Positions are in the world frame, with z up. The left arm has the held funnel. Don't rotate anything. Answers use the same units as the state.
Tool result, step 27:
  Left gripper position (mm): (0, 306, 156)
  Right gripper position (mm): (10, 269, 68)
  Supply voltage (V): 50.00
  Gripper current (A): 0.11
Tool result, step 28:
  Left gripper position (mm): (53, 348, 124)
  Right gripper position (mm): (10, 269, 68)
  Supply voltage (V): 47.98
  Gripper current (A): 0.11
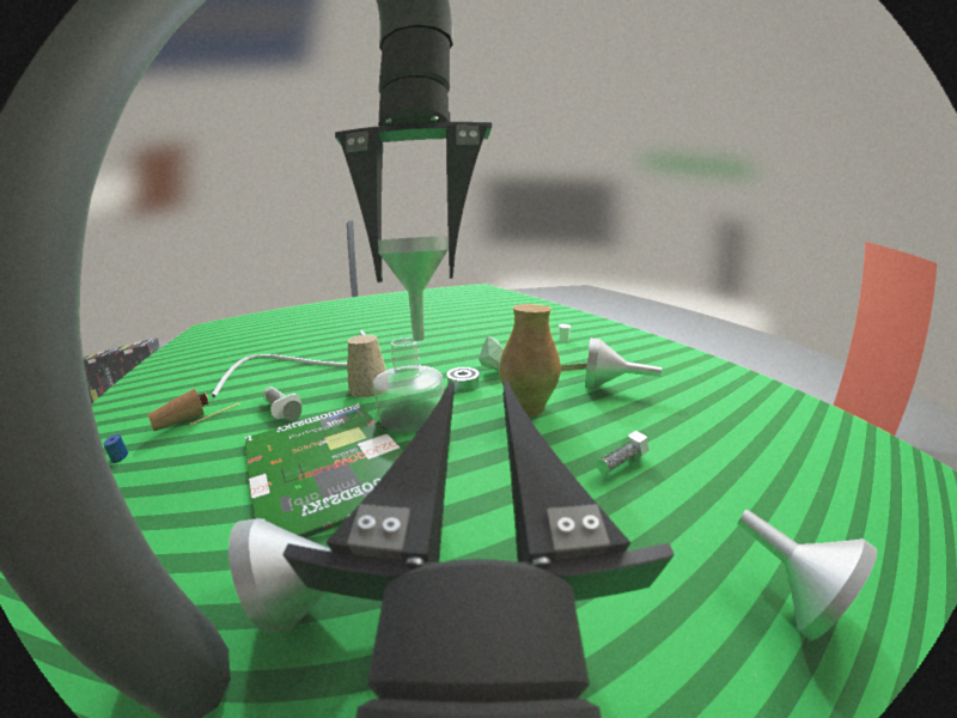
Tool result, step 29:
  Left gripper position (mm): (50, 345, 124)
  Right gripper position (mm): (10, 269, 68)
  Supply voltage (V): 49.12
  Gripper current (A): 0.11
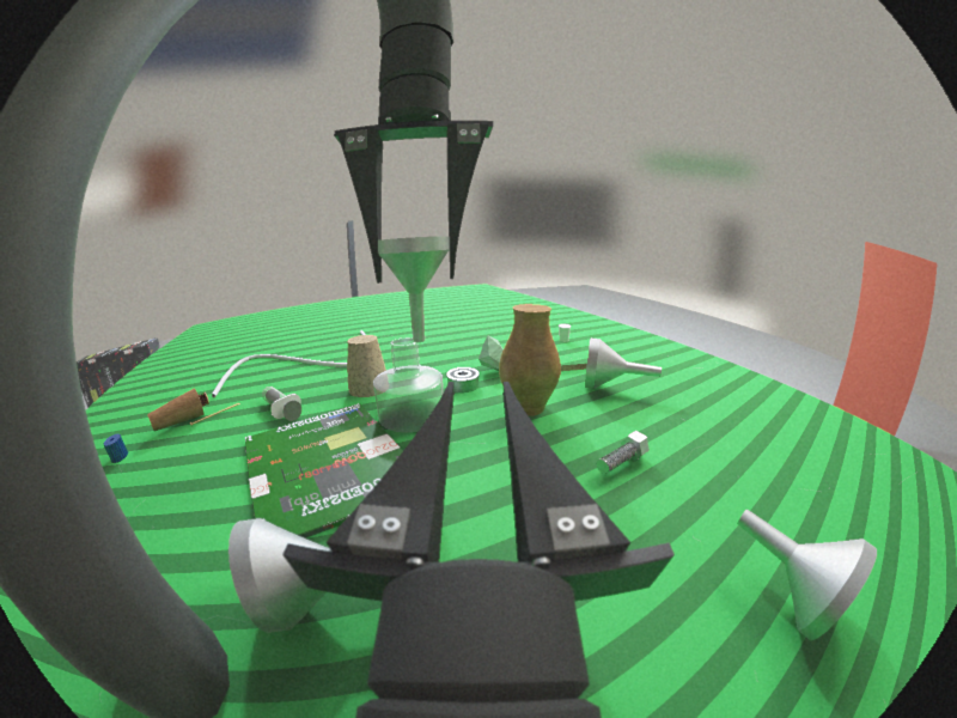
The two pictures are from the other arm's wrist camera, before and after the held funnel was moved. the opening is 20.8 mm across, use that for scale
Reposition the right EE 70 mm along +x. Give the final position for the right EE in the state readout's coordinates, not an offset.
(80, 269, 68)
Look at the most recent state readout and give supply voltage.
49.12 V
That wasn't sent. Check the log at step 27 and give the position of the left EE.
(0, 306, 156)
